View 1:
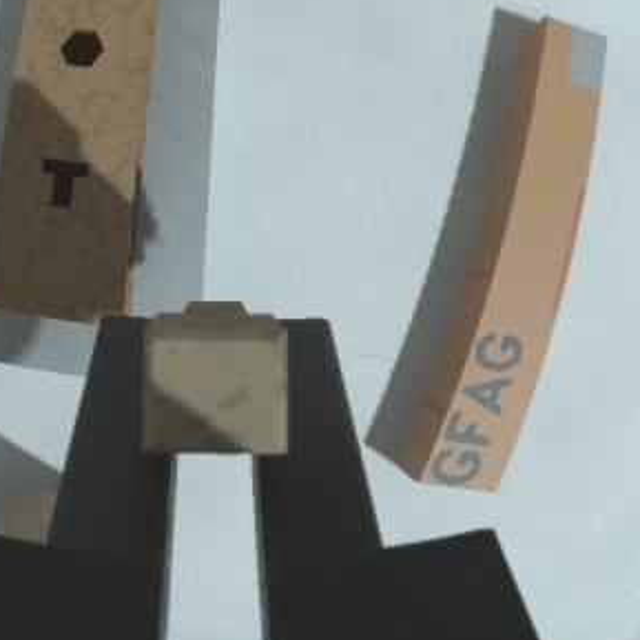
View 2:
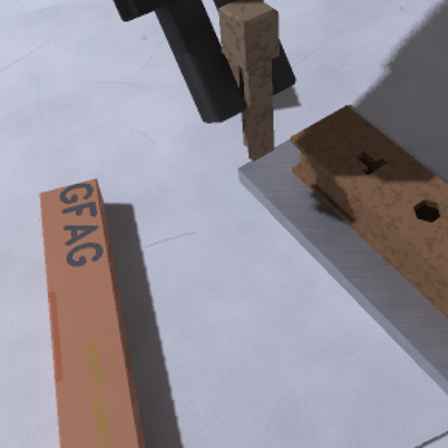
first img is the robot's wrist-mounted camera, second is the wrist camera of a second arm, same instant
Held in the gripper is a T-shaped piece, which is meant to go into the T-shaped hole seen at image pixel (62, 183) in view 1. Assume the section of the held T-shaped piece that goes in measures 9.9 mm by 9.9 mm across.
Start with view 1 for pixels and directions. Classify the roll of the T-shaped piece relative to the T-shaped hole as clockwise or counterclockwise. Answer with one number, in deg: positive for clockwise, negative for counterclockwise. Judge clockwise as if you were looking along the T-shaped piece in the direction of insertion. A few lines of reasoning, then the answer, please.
Across its tip, its midline runs from (191, 324) to (238, 325)
Matched to the T-shaped hole, that would run from (191, 323) to (238, 326)
So it's rolled about 2° counterclockwise
Answer: -2
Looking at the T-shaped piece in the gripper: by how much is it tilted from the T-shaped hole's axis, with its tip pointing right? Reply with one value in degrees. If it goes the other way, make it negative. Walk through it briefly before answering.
Tip at (215, 325)
50 mm back along its center line: (215, 372)
If it were straight, that would be at (234, 369)
The difference has a component of 19.8 px left
At about 8.71 px/mm, that's 19.8 / 8.71 = 2.3 mm
Its tail end leans asin(2.3 / 50) = 3° that way, so its tip points right
Answer: +3
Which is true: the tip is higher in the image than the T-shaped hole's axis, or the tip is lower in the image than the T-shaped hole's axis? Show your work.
Tip at (215, 325), T-shaped hole at (62, 183)
Gap along the axis ≈ 7.1 mm
Pushed straight in, it lands at (213, 321)
Its miss has a component of 130.0 px toward the bottom of the picture
Scale that way ≈ 4.64 px/mm
Offset = 130.0 / 4.64 = 28.0 mm
Answer: lower
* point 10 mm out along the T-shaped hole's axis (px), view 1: (53, 177)
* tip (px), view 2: (255, 149)
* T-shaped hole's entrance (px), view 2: (368, 161)
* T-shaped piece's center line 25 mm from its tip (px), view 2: (253, 98)
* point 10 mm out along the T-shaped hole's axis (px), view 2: (369, 142)
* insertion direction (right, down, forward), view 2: [0.03, 0.77, 0.64]
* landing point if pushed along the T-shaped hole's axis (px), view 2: (257, 162)
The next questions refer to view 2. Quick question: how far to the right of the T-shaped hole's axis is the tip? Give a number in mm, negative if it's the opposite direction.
-42.4
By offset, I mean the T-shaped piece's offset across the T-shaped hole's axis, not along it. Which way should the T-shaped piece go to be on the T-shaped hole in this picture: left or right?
right
